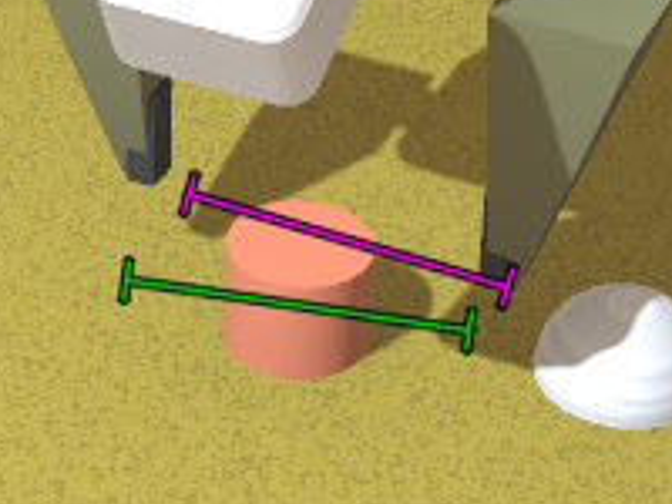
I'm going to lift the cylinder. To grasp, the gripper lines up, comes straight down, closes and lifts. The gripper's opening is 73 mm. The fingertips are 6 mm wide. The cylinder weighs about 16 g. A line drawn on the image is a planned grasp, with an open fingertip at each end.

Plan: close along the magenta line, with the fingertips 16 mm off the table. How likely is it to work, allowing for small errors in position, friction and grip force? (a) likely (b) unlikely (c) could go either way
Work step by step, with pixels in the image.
Open fingertips: (189, 194) and (507, 287)
Way in: clear.
The fingers overlap it by 7 mm from their tips.
They only catch its edge, so the first finger pushes it aside.
Answer: b
